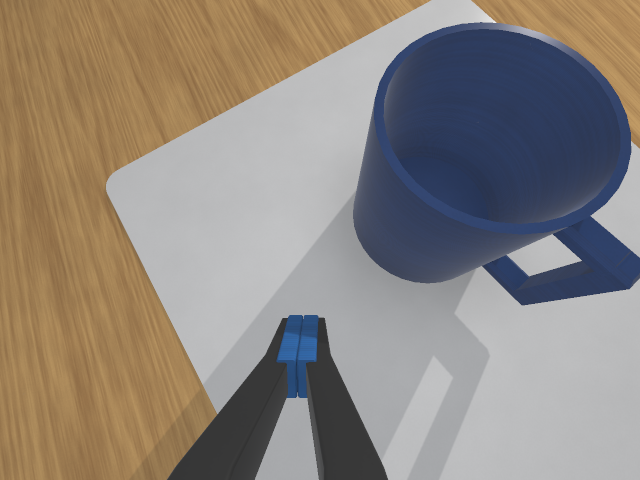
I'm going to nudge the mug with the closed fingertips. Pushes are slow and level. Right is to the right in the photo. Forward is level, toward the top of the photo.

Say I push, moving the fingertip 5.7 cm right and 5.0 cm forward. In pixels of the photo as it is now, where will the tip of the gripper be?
[425, 220]

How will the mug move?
It slides along with almost no turn.

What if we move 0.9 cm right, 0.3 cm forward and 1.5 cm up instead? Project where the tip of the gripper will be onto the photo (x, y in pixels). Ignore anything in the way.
[324, 320]

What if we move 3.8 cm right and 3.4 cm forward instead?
[387, 253]

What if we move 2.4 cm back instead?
[302, 392]

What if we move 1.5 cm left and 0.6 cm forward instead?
[270, 314]

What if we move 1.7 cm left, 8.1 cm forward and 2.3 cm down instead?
[279, 183]

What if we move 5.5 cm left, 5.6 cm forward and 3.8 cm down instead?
[218, 234]
